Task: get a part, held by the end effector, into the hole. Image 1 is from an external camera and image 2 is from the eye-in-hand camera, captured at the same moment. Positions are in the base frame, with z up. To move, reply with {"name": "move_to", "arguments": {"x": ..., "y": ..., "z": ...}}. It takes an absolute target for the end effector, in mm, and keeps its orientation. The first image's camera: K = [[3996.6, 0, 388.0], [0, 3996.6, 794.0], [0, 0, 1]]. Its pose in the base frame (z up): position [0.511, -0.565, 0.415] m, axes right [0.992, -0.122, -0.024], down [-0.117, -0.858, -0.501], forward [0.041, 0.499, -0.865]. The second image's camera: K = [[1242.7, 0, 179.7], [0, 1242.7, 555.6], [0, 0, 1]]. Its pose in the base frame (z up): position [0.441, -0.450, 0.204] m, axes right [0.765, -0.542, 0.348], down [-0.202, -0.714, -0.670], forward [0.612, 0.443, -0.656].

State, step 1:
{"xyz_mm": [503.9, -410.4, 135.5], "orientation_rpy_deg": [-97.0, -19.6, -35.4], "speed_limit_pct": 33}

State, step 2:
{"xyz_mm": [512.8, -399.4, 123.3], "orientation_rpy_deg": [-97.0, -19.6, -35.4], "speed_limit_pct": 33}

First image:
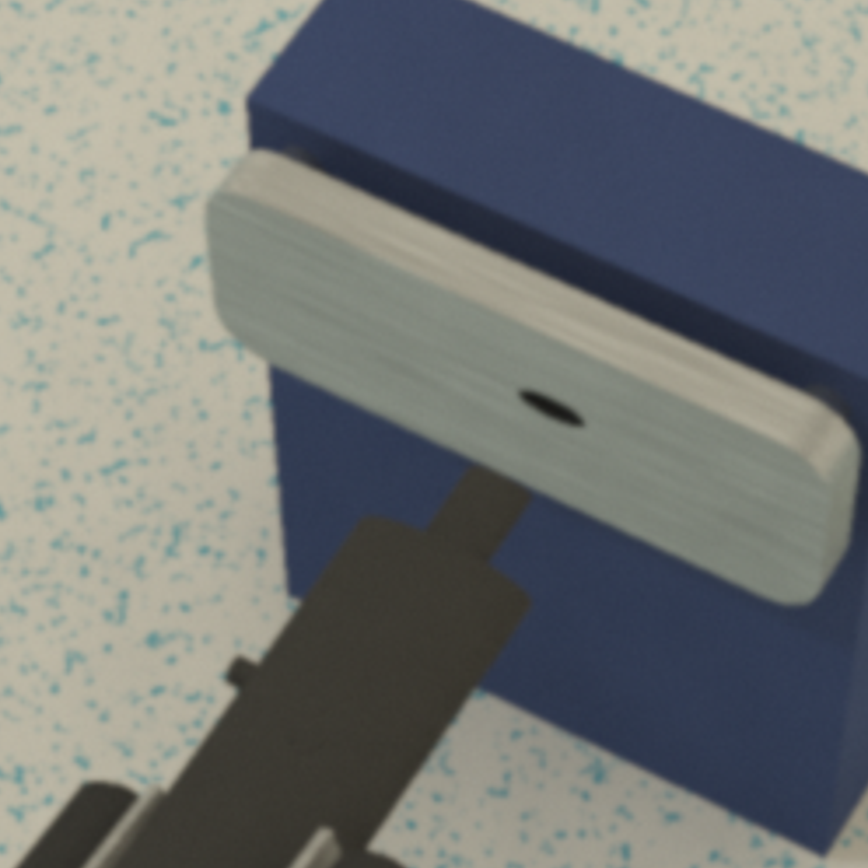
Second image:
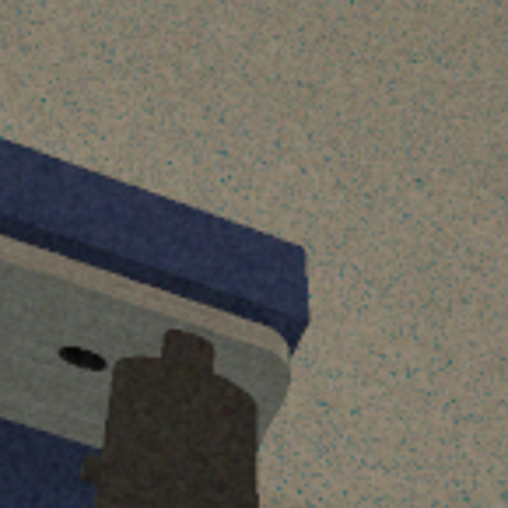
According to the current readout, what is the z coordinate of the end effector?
123.3
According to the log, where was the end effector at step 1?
[503.9, -410.4, 135.5]
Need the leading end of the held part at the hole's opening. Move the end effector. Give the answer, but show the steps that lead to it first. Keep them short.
Now at [512.8, -399.4, 123.3]
Move by [8.2, 24.0, -23.9]
x: 512.8 + 8.2 = 521.0
y: -399.4 + 24.0 = -375.4
z: 123.3 - 23.9 = 99.4
=> {"name": "move_to", "arguments": {"x": 521.0, "y": -375.4, "z": 99.4}}
